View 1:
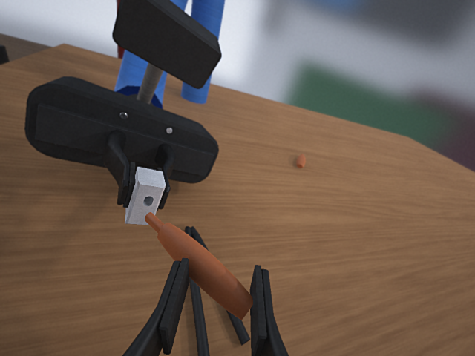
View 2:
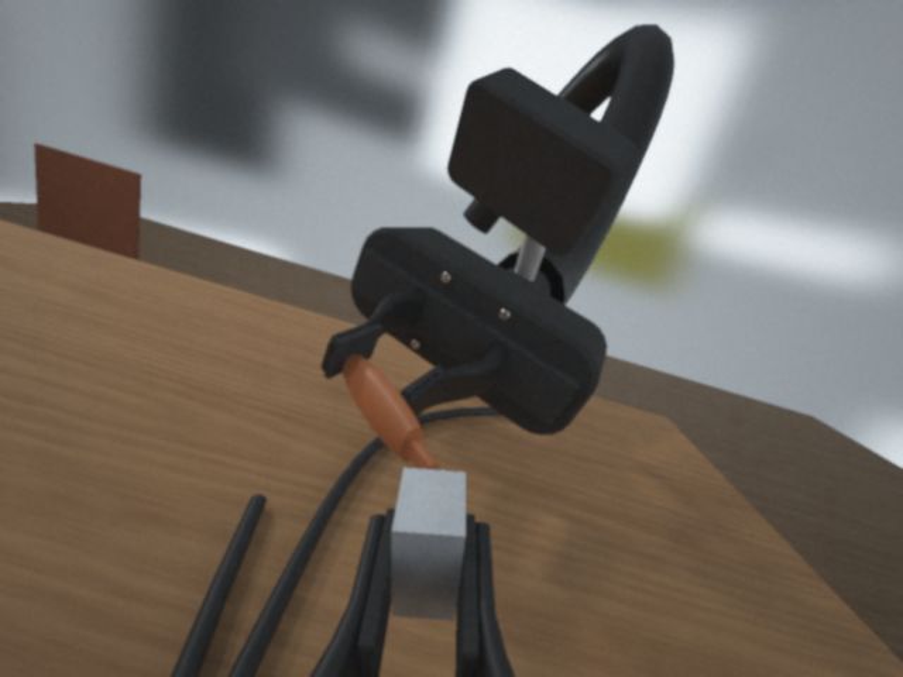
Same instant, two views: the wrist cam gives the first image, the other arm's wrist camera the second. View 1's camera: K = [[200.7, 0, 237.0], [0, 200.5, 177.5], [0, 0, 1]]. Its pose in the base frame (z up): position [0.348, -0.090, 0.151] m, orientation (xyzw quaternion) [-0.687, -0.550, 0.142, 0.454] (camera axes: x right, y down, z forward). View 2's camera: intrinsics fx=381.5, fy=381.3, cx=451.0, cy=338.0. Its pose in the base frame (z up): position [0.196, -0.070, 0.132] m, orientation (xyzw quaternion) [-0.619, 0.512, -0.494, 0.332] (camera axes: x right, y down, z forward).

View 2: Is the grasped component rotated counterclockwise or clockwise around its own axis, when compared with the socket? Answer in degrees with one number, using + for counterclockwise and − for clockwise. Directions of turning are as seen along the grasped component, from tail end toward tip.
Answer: 11
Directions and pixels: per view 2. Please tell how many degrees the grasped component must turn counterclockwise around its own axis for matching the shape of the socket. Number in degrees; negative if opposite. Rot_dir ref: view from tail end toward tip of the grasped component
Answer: -11
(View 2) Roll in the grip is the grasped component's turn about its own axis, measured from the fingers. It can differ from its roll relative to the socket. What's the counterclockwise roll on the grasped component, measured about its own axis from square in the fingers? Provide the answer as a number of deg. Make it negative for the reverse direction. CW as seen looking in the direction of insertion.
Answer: -25
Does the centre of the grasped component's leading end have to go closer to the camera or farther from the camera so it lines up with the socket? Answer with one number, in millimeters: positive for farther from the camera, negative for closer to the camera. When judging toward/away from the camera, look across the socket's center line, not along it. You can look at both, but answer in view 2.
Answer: -1.7
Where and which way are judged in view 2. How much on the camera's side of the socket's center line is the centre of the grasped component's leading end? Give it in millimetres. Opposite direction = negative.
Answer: -1.7
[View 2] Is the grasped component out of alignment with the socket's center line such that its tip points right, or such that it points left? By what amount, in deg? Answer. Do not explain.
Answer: right, 34 degrees
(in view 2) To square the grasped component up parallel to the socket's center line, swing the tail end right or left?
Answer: right
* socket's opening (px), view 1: (148, 201)
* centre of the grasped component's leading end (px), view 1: (148, 216)
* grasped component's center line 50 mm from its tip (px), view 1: (228, 292)
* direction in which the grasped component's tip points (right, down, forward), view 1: [-0.78, -0.54, 0.32]
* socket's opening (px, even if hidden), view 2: (429, 499)
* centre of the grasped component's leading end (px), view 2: (433, 471)
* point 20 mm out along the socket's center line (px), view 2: (435, 439)
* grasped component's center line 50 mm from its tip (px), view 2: (361, 379)
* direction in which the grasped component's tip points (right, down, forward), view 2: [0.54, 0.39, -0.75]
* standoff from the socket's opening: 10.0 mm
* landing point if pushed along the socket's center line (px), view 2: (429, 505)
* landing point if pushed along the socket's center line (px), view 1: (147, 204)
